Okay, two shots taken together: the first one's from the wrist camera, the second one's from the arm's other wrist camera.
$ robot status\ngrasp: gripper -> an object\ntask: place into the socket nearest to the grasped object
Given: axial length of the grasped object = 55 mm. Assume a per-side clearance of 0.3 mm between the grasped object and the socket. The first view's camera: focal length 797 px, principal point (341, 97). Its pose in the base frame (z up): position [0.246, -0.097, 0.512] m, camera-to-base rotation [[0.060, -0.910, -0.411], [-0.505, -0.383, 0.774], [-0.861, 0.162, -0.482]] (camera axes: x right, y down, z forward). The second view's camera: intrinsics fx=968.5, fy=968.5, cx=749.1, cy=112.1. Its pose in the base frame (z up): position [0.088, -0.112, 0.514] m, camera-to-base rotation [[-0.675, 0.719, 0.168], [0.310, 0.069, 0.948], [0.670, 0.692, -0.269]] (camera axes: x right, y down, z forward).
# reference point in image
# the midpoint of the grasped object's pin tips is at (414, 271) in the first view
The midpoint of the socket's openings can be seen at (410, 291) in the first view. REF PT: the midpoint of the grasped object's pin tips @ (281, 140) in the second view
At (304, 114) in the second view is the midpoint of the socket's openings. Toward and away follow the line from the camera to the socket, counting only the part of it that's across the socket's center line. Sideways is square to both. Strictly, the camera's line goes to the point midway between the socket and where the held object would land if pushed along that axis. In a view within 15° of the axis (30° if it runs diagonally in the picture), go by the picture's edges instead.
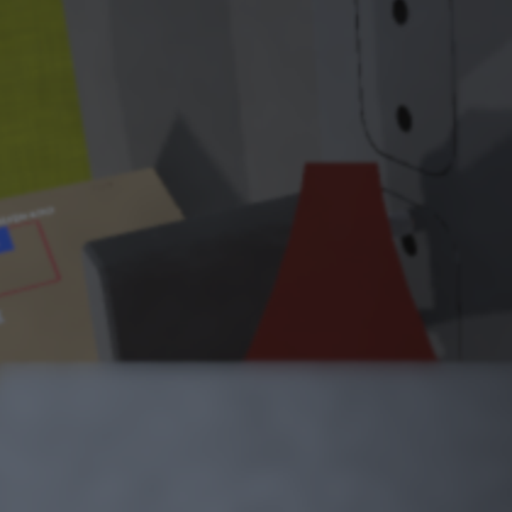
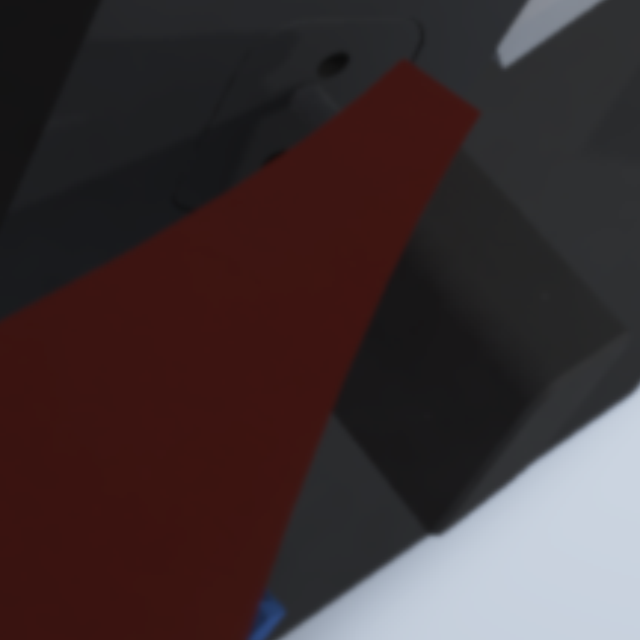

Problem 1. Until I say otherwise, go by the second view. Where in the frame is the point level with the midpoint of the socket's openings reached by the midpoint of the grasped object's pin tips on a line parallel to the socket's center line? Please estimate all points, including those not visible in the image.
(280, 139)
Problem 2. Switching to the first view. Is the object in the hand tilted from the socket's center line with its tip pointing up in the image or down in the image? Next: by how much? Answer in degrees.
down, 1.2°
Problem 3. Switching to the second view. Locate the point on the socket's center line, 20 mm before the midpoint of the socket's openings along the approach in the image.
(385, 217)
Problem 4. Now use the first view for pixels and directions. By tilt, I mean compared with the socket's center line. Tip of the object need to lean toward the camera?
No
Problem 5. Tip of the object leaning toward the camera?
Yes
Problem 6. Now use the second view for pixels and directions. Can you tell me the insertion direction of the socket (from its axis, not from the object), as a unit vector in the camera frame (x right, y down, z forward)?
[-0.67, -0.69, 0.27]
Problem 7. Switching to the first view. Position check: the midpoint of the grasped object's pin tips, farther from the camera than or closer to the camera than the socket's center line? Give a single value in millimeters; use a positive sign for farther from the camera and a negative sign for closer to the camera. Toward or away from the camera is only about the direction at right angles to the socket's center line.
-4
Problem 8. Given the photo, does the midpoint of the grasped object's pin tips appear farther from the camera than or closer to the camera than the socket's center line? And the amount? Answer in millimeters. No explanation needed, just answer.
closer, 4 mm
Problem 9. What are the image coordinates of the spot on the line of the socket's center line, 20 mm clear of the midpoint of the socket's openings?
(316, 323)
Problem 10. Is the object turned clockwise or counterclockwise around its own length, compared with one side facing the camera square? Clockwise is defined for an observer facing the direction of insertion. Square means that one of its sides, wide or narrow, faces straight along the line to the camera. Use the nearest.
clockwise
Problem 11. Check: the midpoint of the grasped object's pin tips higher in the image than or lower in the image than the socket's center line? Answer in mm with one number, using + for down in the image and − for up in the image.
-3
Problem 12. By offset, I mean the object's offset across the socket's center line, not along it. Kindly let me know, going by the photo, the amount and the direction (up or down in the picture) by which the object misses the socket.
Up, 3 mm
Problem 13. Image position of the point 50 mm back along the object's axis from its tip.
(141, 353)
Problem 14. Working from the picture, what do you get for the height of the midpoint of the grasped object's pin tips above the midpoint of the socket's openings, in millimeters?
0 mm
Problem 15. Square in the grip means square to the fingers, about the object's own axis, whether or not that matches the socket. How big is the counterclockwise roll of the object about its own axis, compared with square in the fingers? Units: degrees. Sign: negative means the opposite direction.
+12.0
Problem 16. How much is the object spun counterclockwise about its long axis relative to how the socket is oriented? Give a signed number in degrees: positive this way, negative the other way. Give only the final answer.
+6.3
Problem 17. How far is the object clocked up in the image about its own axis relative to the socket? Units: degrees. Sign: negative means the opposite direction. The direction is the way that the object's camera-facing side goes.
+6.3
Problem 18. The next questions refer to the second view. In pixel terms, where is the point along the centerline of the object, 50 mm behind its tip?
(507, 407)
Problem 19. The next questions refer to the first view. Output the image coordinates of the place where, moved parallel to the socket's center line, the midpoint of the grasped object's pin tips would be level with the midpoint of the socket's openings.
(415, 271)
